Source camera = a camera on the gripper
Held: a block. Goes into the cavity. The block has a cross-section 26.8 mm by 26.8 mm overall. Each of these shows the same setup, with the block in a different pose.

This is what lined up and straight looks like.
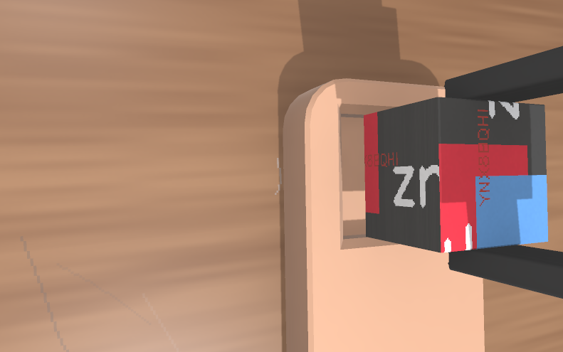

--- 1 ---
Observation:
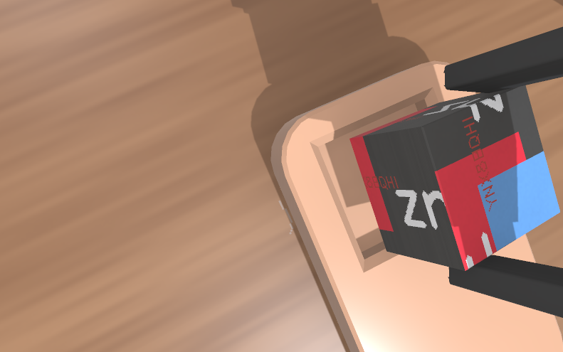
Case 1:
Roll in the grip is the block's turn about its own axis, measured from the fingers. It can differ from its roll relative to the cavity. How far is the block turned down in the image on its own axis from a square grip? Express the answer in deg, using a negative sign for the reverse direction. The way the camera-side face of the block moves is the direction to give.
20
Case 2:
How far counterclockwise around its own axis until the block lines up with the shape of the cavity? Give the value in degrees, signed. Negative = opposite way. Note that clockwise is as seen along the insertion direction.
4
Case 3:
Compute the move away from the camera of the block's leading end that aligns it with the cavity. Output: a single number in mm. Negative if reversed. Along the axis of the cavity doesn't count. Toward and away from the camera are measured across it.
-2
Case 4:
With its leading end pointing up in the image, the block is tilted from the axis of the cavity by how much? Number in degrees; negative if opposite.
-5
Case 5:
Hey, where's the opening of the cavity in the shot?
(398, 179)
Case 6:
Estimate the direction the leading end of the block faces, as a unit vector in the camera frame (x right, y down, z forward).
[-0.38, 0.02, 0.92]

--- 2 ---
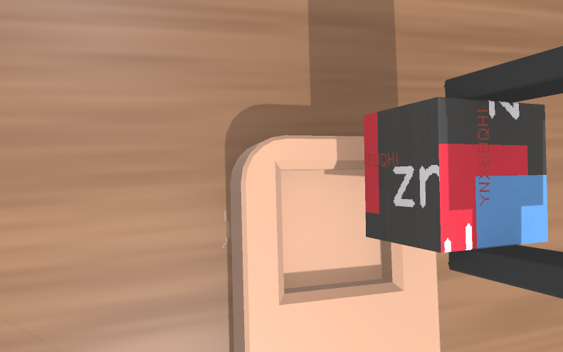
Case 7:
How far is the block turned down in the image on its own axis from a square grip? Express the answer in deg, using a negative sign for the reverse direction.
0
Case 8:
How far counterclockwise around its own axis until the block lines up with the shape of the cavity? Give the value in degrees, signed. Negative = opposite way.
0
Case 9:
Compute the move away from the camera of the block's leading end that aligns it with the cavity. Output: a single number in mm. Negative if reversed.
-13
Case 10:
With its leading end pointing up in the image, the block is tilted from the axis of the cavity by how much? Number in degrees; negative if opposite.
2
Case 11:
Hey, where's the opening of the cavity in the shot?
(342, 228)
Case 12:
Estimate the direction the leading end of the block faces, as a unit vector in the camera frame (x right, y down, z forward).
[-0.38, 0.02, 0.92]

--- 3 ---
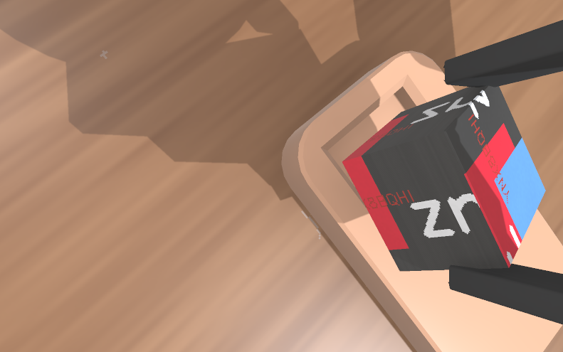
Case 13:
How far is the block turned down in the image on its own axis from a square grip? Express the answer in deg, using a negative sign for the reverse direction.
28
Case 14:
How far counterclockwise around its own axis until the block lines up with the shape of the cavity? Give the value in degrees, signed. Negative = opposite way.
6
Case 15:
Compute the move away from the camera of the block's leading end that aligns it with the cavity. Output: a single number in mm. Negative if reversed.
11
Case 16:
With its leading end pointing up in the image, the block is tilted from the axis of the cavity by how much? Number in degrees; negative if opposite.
-3
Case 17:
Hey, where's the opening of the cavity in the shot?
(403, 160)
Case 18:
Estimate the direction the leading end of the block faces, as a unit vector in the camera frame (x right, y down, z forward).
[-0.62, 0.20, 0.76]

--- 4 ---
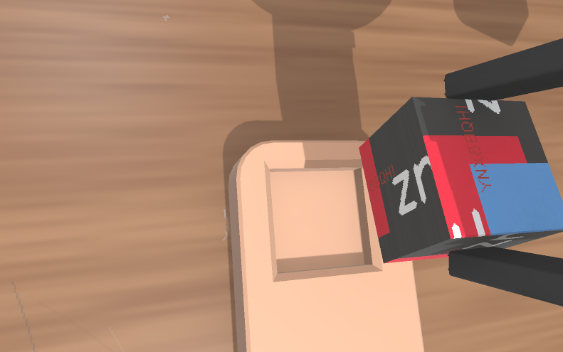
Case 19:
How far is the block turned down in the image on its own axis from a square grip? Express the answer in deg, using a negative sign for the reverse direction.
0
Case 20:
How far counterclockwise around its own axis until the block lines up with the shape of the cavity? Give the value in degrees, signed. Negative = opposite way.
0
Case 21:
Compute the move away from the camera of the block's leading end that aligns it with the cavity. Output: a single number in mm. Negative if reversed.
-12
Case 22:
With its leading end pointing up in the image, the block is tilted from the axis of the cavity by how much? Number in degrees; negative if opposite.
-10
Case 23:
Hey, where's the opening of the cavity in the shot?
(324, 216)
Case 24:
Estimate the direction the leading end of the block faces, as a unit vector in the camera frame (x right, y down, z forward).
[-0.27, 0.37, 0.89]

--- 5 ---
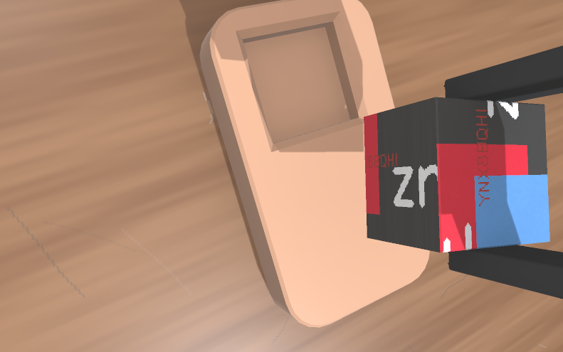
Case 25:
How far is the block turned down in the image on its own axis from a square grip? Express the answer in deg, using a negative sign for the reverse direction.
0
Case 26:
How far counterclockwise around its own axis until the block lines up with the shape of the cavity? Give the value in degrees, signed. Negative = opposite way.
17
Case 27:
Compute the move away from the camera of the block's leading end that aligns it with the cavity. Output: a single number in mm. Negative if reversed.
-7
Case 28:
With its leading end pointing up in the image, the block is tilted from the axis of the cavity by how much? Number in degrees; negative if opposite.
-1
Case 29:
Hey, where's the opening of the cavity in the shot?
(307, 79)
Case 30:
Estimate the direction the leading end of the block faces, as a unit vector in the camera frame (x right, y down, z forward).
[-0.36, 0.03, 0.93]

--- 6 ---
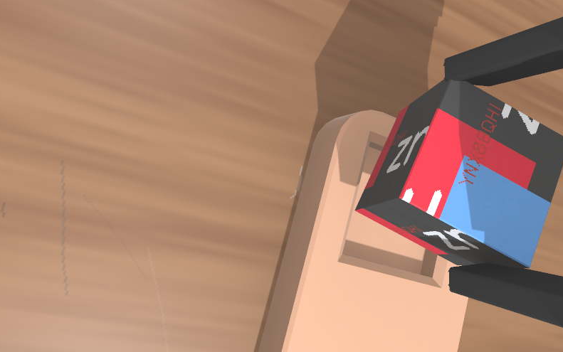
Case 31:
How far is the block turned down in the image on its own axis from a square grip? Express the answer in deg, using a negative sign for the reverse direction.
-29
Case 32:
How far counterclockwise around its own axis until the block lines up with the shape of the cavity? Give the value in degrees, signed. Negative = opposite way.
13
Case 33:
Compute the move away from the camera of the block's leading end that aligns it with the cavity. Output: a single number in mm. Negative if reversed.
4
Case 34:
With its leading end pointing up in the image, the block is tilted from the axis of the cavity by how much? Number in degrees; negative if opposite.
-9
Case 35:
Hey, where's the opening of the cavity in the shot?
(407, 212)
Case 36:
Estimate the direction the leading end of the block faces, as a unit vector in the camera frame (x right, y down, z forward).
[-0.17, 0.19, 0.97]

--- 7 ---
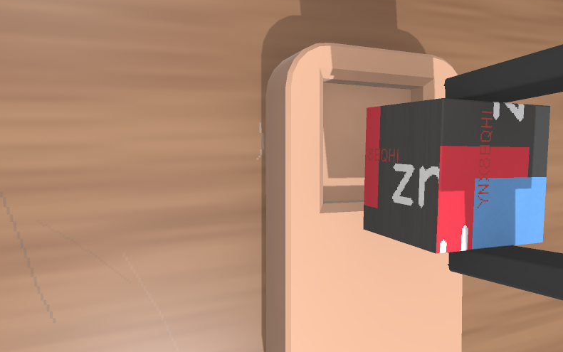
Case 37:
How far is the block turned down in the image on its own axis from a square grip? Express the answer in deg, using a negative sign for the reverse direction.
0
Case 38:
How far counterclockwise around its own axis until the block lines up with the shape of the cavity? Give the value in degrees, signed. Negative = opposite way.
0
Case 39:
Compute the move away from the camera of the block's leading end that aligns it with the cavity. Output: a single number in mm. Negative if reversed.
-4
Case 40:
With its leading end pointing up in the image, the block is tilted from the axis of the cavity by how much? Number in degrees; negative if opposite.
2
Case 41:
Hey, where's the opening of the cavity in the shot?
(380, 141)
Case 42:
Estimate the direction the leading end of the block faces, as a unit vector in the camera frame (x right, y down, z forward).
[-0.38, -0.06, 0.92]
